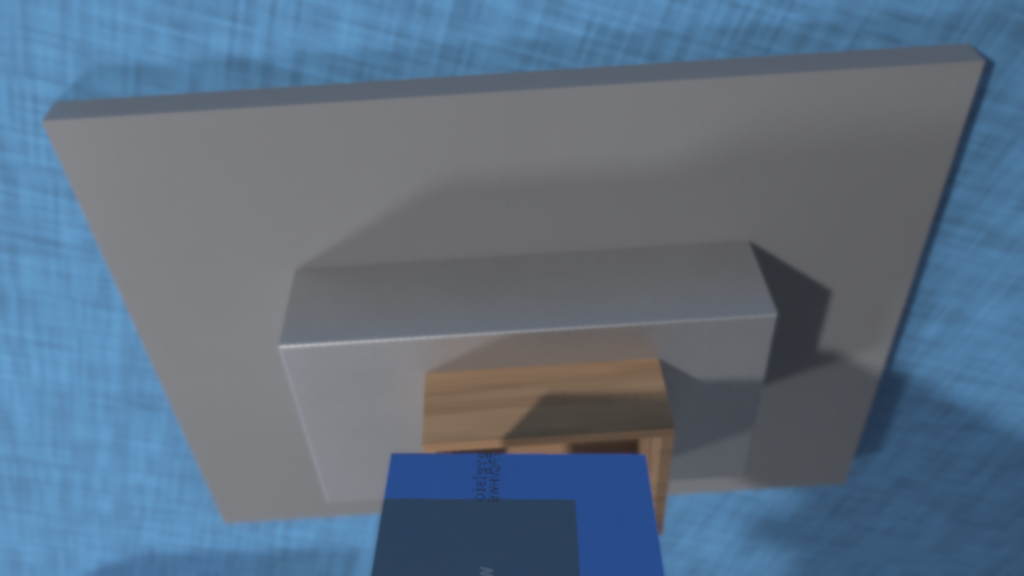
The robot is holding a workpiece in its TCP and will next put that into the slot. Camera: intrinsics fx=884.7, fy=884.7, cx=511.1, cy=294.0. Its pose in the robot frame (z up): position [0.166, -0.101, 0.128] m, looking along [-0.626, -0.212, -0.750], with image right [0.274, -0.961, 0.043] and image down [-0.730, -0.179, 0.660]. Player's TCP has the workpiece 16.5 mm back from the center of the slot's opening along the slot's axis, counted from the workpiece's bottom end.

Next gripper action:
Tilt the workpiece's rear end 3° right and 6° away from the camera, pivoting on its leading end. Turn it 3° counterclockwise, as seen from its rear end. Shift the workpiece 4.9 mm right and 20.2 mm away from the camera. Then push it straight in.

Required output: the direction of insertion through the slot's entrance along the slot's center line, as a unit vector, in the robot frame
[0.00, 0.00, -1.00]

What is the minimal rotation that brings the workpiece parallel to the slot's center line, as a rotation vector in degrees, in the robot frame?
[4, -5, 0]

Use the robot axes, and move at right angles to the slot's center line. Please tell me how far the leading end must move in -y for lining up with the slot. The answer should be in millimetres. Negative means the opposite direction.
11.4

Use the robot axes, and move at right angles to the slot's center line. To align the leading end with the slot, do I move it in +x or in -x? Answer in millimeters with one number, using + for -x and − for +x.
17.4

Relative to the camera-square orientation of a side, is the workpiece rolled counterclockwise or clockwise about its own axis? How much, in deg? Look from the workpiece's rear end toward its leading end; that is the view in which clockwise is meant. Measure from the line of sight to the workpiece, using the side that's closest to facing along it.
0°
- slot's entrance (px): x=550, y=493
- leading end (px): x=518, y=507
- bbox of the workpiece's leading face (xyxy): [399, 452, 637, 556]
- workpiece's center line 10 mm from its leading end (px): x=517, y=569
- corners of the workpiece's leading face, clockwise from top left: x=399, y=452, x=637, y=454, x=625, y=556, x=410, y=555
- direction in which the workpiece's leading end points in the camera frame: [0.01, -0.58, 0.82]
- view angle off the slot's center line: 54°
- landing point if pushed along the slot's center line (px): x=512, y=414
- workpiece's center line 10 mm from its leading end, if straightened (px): x=521, y=574
